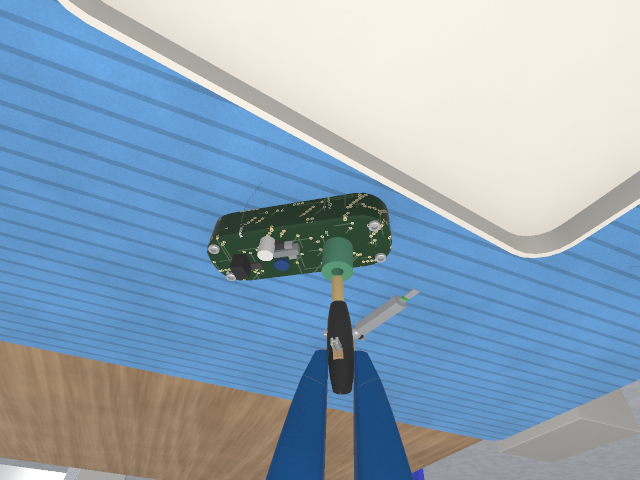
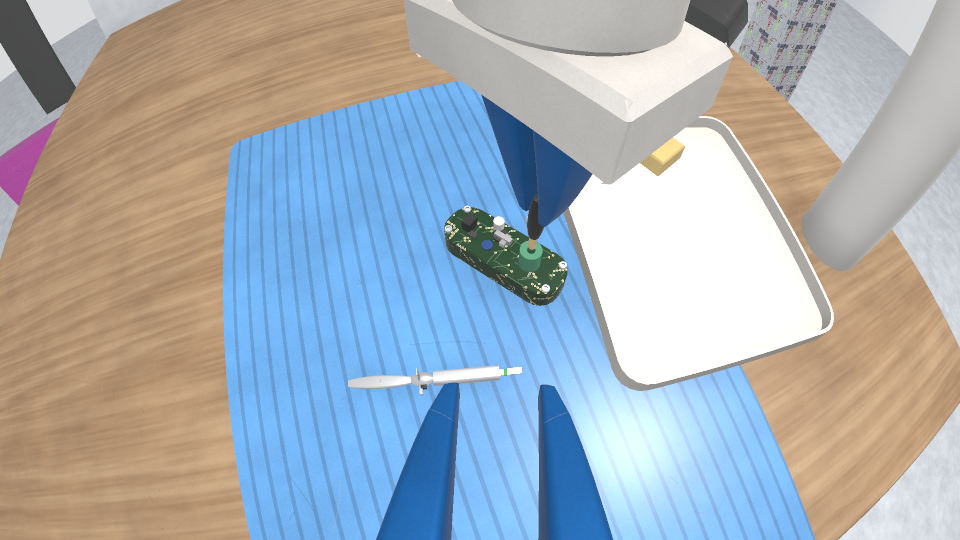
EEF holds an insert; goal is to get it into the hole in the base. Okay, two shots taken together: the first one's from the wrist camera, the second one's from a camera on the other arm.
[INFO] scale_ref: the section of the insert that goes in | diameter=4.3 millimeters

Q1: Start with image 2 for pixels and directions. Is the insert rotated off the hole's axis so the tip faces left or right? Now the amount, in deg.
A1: left, 1°
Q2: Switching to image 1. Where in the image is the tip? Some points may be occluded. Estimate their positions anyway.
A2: (337, 278)
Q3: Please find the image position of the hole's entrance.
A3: (337, 271)
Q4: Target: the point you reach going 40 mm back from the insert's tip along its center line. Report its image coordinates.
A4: (341, 382)
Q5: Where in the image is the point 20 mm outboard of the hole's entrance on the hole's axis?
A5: (336, 315)
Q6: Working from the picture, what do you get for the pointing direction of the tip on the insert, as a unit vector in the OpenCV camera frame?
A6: [-0.01, -0.75, 0.66]
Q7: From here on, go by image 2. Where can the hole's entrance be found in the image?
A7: (531, 249)
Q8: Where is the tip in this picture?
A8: (531, 246)
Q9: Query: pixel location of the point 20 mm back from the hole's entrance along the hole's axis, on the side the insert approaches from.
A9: (534, 227)
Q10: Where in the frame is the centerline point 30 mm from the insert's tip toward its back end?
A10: (537, 214)
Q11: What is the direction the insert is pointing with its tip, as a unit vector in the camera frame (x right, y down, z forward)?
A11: [0.01, 0.45, 0.89]
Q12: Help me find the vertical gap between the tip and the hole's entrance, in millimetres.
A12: 3.1 mm
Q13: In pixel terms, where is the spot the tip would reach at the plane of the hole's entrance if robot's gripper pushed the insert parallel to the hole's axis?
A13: (531, 250)
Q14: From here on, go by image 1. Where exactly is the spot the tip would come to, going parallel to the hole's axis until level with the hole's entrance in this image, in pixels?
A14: (337, 271)
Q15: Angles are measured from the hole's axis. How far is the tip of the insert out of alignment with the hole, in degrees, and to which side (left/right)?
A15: 3 degrees, left
